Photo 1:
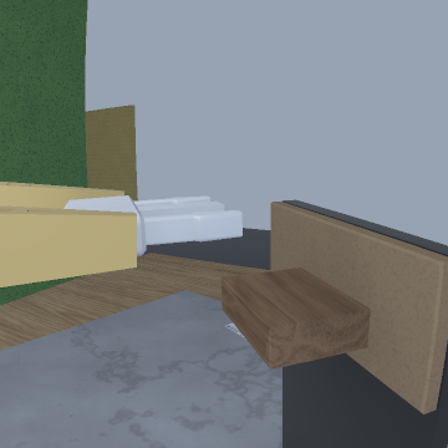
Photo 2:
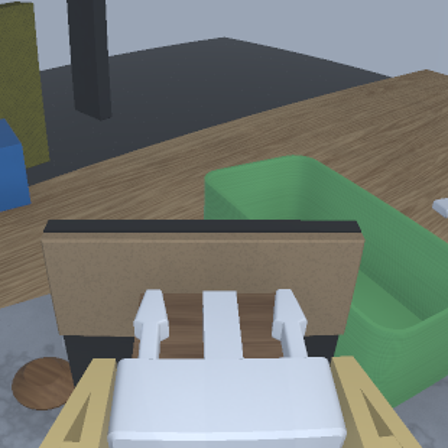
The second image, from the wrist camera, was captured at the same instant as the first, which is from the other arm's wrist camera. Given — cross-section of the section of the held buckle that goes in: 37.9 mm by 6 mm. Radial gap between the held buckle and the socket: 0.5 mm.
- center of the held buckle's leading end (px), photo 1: [222, 213]
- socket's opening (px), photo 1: [241, 317]
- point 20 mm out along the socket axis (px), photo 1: [174, 327]
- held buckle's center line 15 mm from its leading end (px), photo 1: [167, 217]
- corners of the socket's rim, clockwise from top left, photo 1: [223, 286], [265, 332], [266, 357], [223, 306]
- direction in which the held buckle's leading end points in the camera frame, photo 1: [0.92, -0.09, 0.39]
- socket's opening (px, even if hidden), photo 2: [211, 375]
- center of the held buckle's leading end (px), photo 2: [218, 299]
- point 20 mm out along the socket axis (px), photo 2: [213, 432]
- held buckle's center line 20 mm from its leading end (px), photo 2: [222, 360]
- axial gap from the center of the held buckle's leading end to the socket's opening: 0.49 cm
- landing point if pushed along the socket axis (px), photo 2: [218, 287]
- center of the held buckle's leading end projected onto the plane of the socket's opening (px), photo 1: [239, 212]
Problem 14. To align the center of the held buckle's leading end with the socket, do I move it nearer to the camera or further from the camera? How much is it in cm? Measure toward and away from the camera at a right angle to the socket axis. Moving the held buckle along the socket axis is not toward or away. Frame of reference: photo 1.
further, 0.99 cm
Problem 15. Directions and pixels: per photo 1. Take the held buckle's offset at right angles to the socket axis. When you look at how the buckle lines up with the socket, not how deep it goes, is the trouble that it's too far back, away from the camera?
No
